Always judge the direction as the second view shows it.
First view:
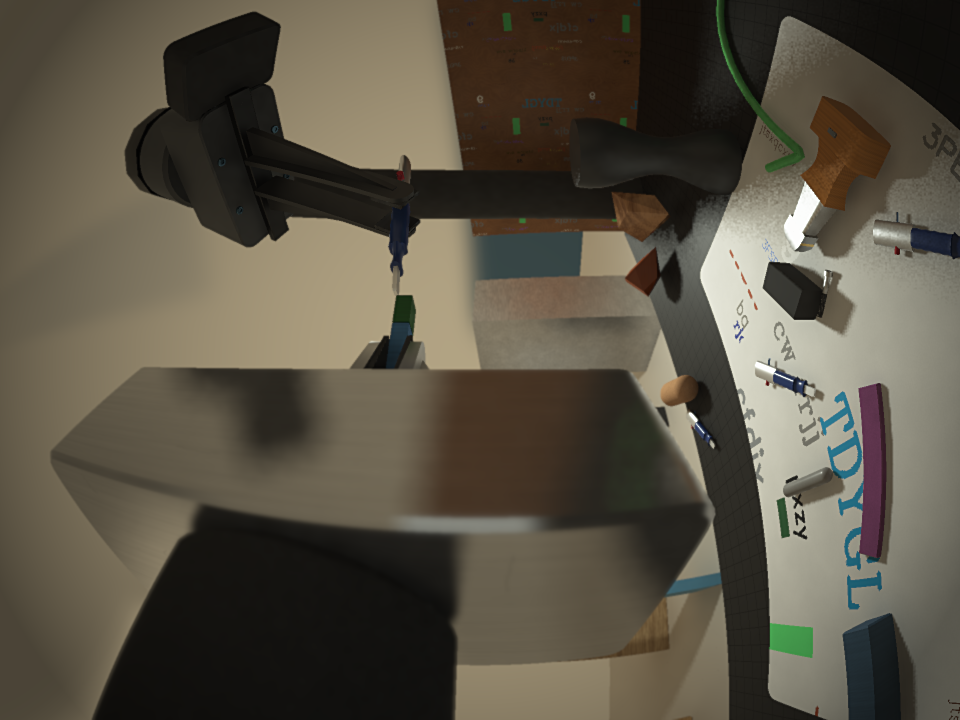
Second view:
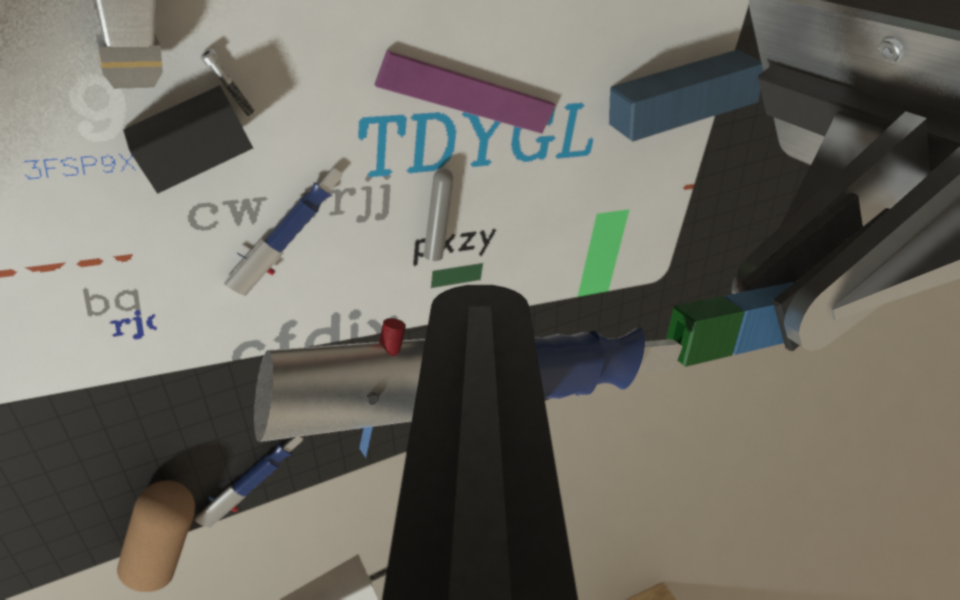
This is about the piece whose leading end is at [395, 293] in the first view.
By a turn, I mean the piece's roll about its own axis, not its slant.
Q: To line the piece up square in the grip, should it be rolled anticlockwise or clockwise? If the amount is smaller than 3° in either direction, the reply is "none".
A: Anticlockwise
